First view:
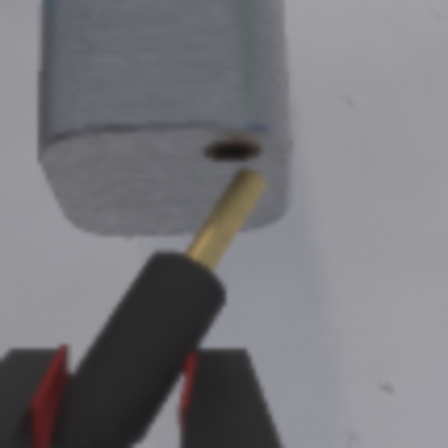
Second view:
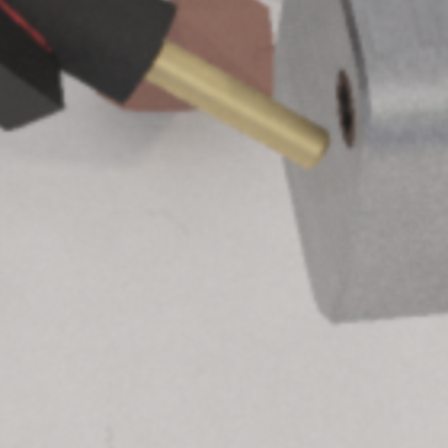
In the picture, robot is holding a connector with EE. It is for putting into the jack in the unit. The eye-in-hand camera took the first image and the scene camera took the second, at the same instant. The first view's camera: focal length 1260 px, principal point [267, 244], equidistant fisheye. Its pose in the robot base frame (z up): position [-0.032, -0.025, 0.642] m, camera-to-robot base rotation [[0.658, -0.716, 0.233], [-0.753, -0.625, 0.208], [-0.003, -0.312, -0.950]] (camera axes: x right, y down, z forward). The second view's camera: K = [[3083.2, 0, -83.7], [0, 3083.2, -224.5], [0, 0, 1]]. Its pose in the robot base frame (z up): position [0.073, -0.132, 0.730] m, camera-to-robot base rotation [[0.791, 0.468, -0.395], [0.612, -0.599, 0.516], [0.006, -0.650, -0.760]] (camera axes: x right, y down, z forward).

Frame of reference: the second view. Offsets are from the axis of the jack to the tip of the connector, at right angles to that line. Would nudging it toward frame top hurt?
No
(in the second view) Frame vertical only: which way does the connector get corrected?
Toward the top
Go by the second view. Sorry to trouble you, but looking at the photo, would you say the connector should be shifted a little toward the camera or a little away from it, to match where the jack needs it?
toward
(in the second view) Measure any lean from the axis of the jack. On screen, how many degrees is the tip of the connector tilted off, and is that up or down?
34°, down
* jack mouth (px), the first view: [231, 151]
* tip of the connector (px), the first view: [252, 176]
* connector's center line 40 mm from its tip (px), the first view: [93, 429]
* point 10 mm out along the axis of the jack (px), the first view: [235, 228]
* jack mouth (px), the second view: [346, 108]
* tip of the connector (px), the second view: [322, 152]
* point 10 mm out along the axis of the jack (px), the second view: [236, 118]
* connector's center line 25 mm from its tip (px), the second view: [81, 16]
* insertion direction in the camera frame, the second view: [0.99, -0.08, 0.07]
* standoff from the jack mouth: 2.3 mm
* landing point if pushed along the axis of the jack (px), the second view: [347, 150]
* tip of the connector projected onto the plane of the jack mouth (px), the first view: [252, 159]
